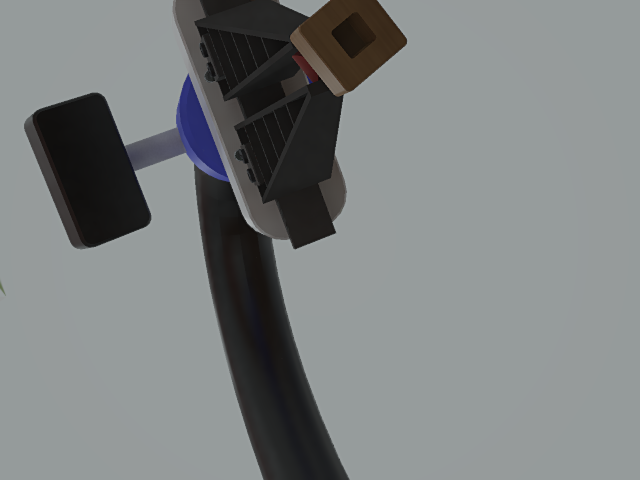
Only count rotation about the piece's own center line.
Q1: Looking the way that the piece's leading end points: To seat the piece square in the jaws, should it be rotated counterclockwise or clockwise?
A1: Counterclockwise
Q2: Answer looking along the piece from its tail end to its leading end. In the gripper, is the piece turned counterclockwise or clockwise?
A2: Clockwise
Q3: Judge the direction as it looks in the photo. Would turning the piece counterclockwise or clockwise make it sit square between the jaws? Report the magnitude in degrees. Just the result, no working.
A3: Clockwise, 20°
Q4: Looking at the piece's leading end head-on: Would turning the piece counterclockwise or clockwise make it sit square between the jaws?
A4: Clockwise
